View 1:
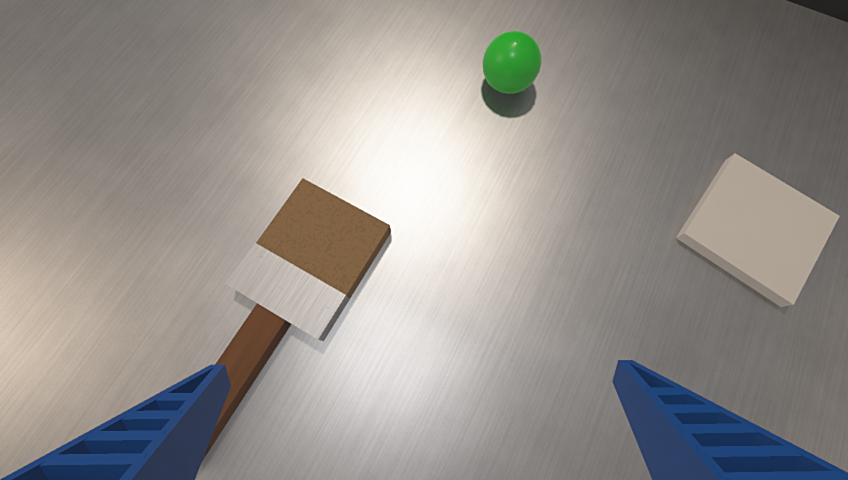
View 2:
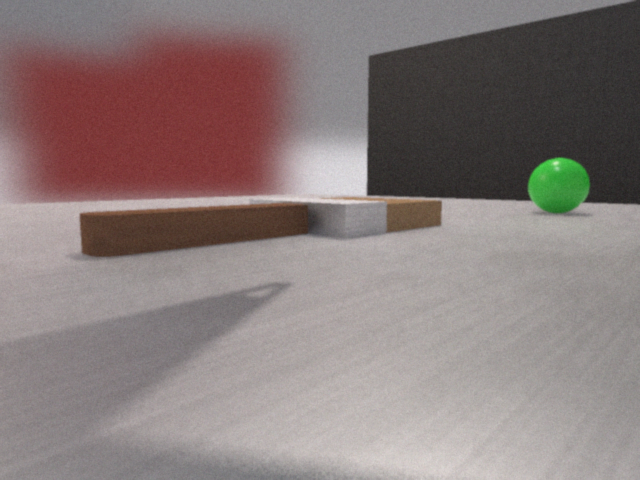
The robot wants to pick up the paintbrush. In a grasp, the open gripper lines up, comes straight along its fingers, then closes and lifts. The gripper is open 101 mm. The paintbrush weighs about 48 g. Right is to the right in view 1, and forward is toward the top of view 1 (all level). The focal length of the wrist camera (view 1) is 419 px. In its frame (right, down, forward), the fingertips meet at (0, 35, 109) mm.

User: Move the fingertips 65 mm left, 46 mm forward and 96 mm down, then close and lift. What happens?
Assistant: The fingers miss it, and close on air.

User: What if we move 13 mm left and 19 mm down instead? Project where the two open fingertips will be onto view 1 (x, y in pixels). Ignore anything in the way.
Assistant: (213, 375) and (546, 371)

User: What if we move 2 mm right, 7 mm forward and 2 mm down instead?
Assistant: (242, 347) and (615, 343)

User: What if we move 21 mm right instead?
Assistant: (310, 375) and (696, 371)

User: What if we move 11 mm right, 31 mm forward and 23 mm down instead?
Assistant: (303, 277) and (604, 274)

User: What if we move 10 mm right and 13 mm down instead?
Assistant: (283, 375) and (631, 371)

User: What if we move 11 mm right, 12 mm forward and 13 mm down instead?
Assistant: (290, 334) and (628, 331)

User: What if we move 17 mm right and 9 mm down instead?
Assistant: (304, 375) and (662, 371)
